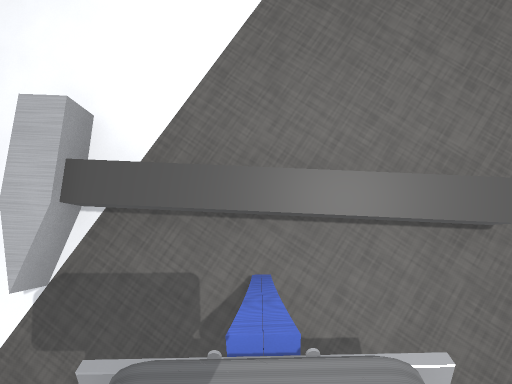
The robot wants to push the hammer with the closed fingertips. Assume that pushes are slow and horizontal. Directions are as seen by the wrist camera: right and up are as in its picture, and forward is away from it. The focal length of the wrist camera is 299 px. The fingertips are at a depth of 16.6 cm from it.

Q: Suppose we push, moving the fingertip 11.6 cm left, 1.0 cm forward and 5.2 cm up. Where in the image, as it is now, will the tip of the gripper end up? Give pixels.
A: (64, 184)

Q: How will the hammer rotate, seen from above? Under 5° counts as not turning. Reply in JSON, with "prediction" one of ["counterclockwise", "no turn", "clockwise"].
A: {"prediction": "no turn"}

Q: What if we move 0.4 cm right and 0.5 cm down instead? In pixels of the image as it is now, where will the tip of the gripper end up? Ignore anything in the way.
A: (269, 287)
